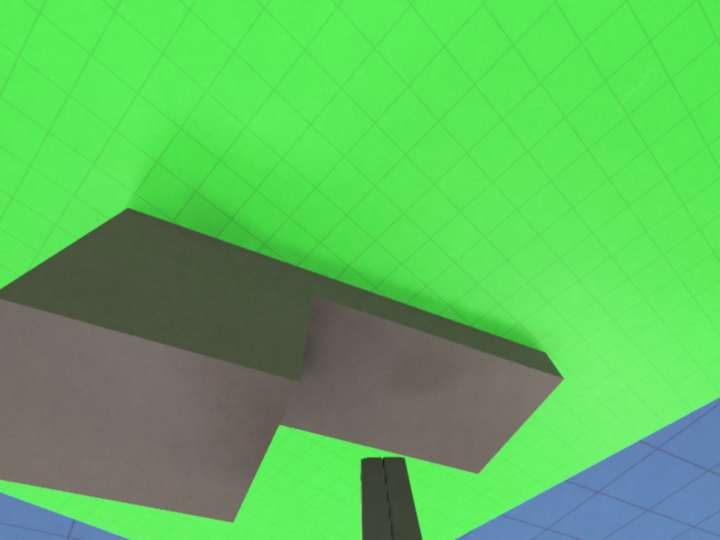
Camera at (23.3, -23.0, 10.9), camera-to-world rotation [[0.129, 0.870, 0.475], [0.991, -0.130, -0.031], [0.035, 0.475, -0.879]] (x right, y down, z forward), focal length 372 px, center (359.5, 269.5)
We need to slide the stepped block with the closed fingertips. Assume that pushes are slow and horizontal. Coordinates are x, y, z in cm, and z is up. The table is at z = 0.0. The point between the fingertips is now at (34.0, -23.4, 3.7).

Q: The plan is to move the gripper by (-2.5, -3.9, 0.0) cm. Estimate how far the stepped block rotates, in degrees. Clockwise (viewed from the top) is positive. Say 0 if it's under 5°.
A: 0

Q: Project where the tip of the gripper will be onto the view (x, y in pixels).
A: (234, 424)
